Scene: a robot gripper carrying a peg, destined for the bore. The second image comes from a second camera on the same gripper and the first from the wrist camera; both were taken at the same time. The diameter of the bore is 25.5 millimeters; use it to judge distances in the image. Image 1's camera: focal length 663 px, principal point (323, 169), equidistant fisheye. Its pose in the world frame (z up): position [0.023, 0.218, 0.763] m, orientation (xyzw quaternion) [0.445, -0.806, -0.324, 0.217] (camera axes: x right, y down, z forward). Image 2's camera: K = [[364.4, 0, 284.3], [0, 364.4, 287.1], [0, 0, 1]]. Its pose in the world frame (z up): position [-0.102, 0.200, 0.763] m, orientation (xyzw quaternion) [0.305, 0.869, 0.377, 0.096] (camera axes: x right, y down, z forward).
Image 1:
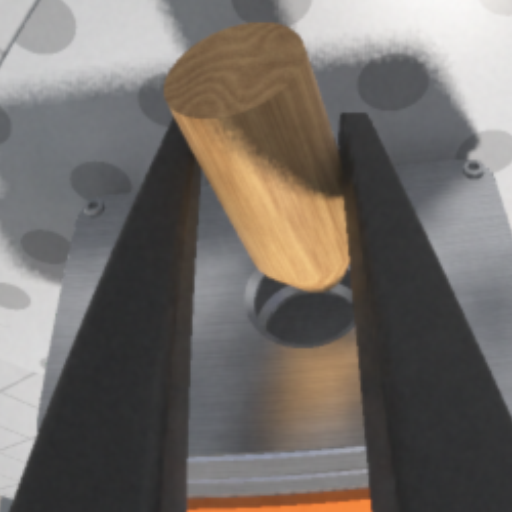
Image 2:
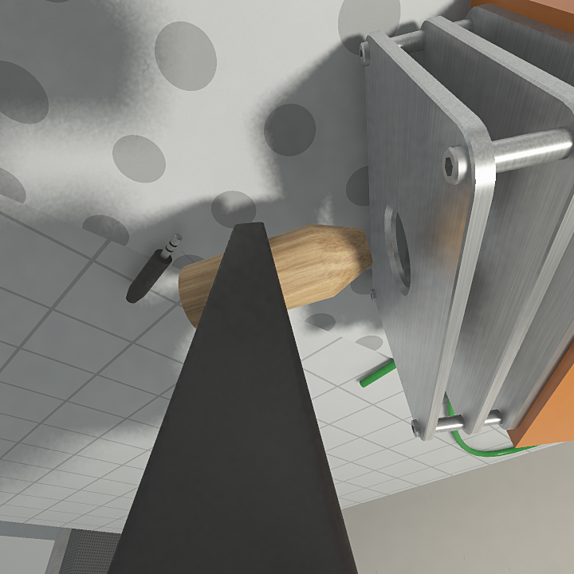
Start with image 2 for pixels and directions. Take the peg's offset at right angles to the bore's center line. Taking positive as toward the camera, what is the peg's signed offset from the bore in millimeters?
+3.1 mm

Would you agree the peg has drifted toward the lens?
Yes

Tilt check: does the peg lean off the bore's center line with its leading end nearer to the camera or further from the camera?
Nearer

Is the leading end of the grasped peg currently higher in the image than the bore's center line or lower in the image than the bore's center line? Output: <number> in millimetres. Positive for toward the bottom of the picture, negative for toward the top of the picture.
-2.9

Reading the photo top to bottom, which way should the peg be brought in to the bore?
Toward the bottom

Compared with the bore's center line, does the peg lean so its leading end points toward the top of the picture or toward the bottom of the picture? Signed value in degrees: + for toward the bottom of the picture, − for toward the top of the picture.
-7

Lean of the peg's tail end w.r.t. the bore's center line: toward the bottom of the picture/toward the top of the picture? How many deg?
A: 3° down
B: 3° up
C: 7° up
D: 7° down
D
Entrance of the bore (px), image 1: (306, 293)
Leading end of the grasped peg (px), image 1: (320, 271)
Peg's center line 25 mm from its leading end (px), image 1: (290, 201)
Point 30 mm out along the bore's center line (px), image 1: (290, 211)
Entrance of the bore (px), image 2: (396, 249)
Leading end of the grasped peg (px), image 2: (367, 246)
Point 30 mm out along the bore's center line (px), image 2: (302, 267)
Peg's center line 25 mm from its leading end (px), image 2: (291, 269)
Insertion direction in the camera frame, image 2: [0.98, -0.18, -0.10]
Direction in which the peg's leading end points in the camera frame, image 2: [0.94, -0.29, -0.20]
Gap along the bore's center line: 8.9 mm
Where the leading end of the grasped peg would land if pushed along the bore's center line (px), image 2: (396, 240)
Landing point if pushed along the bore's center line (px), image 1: (323, 293)
